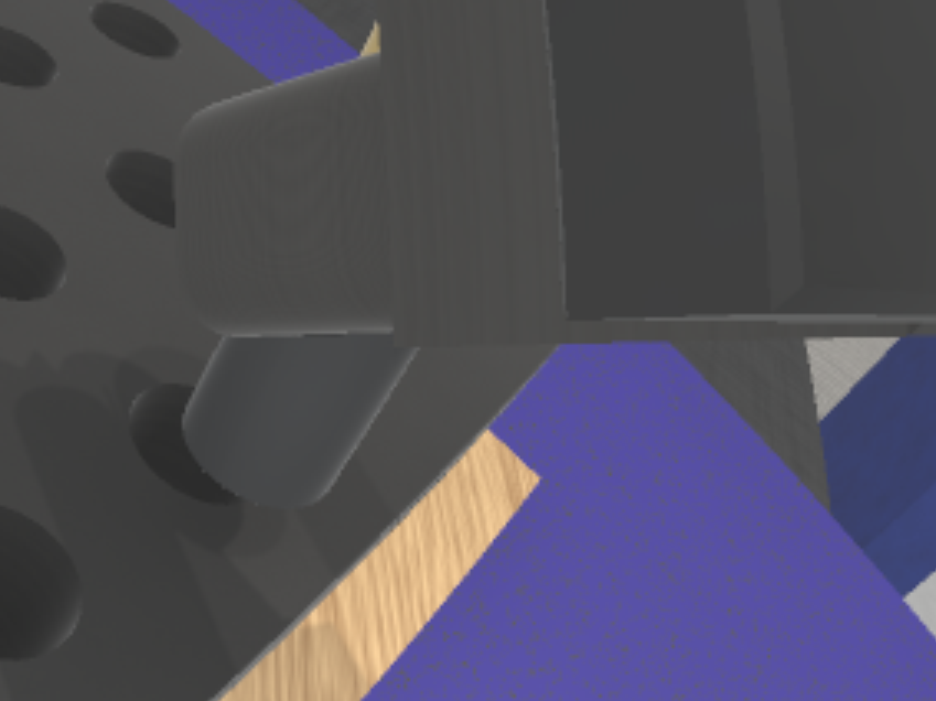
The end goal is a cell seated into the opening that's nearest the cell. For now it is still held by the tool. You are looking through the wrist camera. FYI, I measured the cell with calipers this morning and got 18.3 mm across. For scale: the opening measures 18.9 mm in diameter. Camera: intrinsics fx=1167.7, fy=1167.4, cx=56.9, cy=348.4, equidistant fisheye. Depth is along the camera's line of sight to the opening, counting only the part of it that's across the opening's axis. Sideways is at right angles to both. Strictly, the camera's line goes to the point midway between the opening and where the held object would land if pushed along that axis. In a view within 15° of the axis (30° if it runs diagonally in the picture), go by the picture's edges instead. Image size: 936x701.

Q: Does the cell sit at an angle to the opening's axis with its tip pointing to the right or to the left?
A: Right
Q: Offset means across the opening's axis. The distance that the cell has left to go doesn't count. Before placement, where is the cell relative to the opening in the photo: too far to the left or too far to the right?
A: It's too far to the right.
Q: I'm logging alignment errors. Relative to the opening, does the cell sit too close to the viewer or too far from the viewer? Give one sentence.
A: It sits too close to the viewer.
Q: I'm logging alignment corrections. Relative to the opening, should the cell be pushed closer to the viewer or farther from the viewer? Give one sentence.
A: It should be pushed farther from the viewer.
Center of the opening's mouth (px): (199, 442)
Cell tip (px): (257, 449)
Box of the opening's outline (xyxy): [128, 383, 268, 504]
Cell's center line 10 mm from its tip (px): (294, 383)
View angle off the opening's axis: 50 degrees
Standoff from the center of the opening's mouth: 9.9 mm
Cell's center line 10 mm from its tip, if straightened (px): (301, 390)
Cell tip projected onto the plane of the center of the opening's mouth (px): (217, 502)
